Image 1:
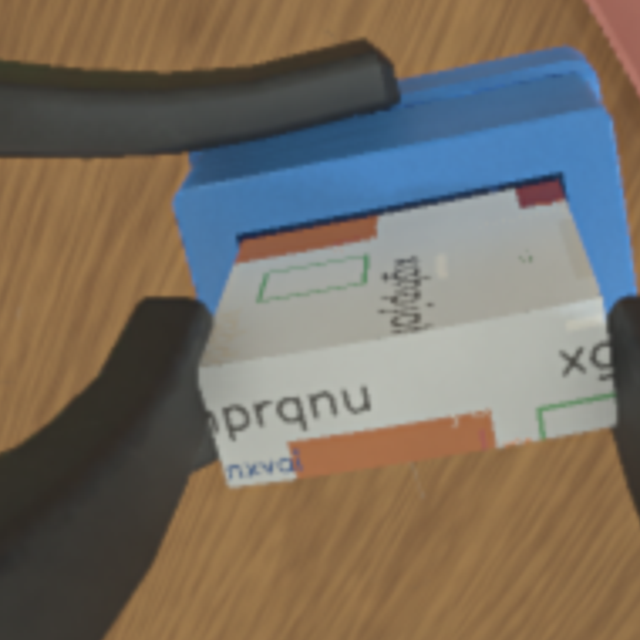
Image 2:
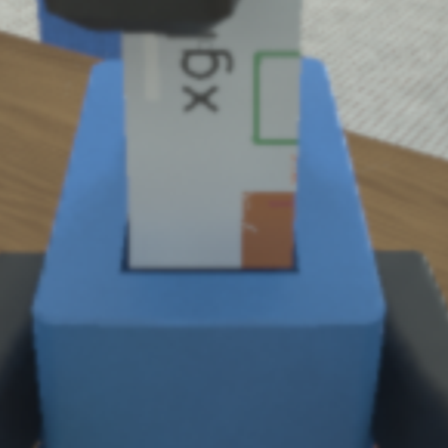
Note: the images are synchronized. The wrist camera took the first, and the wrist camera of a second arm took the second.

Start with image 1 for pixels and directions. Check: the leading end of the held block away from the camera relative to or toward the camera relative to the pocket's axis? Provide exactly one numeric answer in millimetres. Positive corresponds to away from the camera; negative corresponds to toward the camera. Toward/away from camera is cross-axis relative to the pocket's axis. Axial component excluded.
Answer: 0.1

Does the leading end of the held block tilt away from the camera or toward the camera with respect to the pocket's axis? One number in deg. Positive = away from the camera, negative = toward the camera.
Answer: 0

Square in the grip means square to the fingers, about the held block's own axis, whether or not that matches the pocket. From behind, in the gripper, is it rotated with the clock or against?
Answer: against

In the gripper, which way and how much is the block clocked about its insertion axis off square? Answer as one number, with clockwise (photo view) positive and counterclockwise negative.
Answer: -11°

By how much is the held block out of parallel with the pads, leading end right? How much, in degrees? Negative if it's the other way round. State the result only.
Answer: 0

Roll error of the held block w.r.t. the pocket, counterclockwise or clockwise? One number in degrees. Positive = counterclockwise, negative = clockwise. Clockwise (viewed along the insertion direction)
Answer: 0

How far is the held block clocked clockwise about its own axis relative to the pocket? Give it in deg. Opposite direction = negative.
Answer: 0

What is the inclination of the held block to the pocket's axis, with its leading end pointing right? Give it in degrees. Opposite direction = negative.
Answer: 0
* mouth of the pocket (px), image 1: [409, 262]
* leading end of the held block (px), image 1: [409, 264]
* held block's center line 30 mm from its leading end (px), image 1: [409, 383]
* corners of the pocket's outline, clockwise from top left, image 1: [235, 234], [563, 171], [581, 288], [263, 345]
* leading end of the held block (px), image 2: [211, 159]
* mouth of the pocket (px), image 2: [209, 161]
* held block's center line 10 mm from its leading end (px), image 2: [210, 68]
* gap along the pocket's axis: 0.2 mm
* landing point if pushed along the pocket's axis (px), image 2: [211, 161]
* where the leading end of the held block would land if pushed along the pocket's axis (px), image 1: [409, 263]
